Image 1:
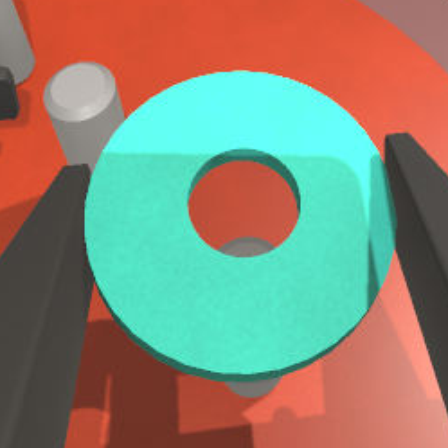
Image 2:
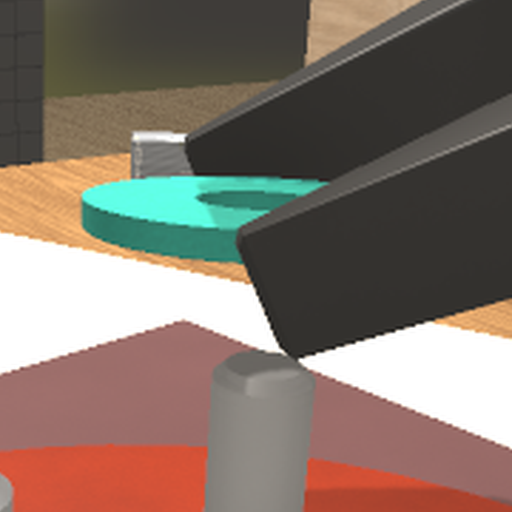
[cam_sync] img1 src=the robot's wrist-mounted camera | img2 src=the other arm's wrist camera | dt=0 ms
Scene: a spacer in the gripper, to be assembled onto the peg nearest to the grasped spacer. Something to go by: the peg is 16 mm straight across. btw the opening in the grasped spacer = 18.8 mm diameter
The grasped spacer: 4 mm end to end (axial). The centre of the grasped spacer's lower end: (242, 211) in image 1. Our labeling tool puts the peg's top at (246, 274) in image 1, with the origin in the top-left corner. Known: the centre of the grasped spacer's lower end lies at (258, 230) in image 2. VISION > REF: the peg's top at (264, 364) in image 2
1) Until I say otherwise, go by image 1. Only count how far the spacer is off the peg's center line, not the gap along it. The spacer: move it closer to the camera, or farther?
Closer

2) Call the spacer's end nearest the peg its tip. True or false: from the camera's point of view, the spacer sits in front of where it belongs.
False

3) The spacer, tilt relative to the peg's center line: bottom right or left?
Left

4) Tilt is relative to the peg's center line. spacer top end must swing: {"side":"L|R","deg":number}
{"side":"L","deg":5.8}

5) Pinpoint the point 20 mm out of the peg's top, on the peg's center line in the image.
(243, 228)

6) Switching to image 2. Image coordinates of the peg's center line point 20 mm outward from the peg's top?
(274, 238)

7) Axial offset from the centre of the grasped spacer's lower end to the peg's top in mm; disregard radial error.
21.1 mm

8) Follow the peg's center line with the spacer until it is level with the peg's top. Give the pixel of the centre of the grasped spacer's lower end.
(248, 364)

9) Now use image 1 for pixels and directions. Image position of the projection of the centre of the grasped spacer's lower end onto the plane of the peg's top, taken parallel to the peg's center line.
(246, 261)

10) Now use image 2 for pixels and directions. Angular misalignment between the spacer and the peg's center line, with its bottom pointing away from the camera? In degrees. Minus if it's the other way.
-5.7

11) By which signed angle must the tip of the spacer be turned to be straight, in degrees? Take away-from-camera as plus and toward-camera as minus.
+5.7°
